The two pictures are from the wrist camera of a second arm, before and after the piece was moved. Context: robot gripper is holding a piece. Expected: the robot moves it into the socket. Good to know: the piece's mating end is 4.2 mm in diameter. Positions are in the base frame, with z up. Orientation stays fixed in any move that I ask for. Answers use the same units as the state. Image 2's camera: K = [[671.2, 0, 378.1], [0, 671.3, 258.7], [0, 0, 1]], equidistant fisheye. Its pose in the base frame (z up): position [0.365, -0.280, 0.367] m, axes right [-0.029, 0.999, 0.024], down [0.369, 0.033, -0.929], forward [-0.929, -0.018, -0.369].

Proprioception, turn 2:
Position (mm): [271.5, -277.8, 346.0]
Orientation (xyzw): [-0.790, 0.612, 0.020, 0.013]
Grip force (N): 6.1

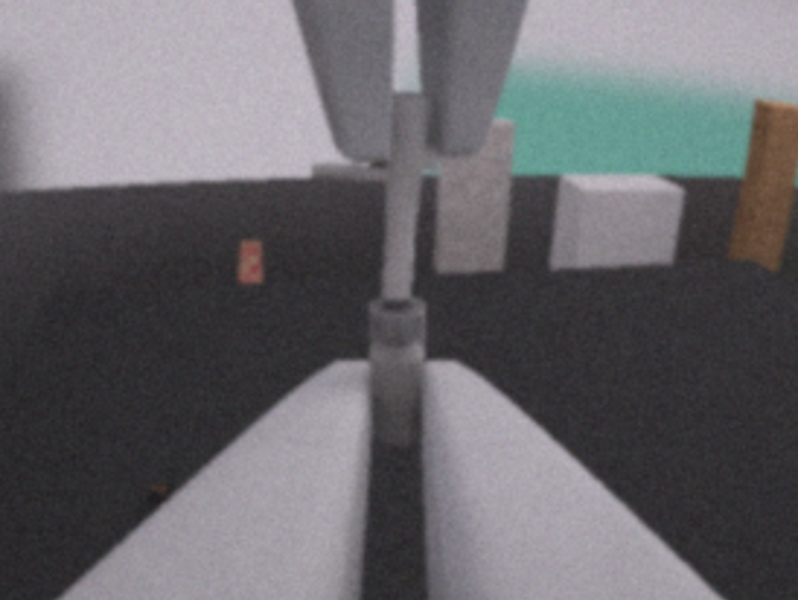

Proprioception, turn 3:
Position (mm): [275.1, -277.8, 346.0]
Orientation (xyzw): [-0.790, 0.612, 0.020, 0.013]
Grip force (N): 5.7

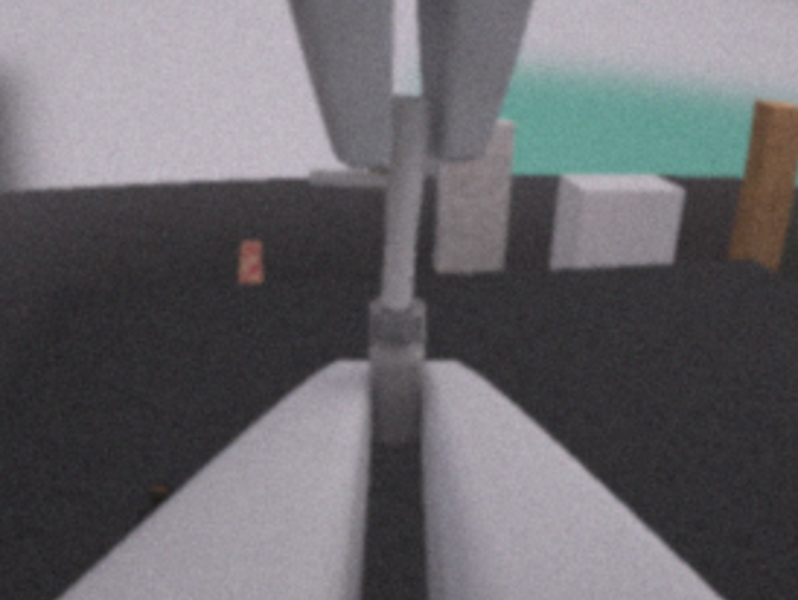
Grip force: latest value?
5.7 N
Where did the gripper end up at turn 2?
[271.5, -277.8, 346.0]
